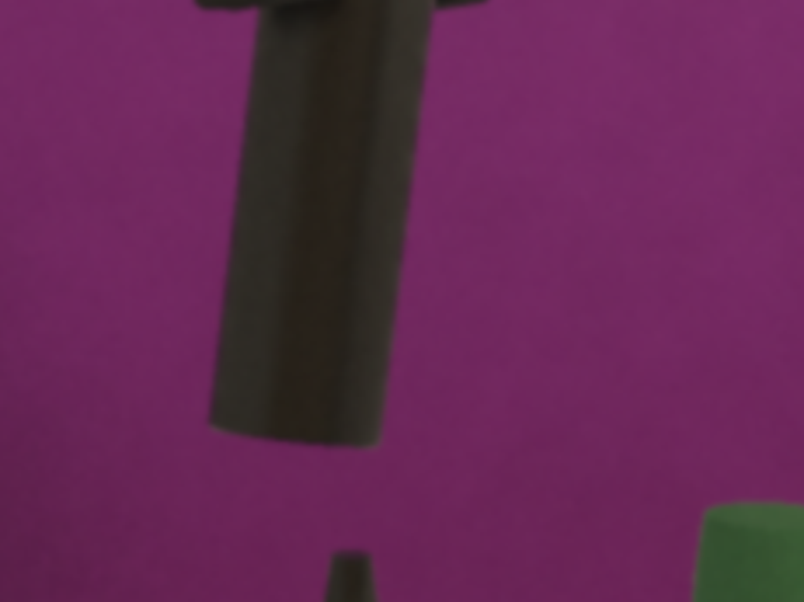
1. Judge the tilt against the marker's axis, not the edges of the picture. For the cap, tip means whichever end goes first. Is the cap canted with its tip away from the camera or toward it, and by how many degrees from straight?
Tip toward the camera, 5°

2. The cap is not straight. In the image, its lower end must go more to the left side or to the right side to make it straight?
right

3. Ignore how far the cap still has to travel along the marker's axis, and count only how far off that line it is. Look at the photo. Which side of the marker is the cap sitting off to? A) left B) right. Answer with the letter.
A

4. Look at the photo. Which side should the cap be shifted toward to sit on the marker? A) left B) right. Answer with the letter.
B
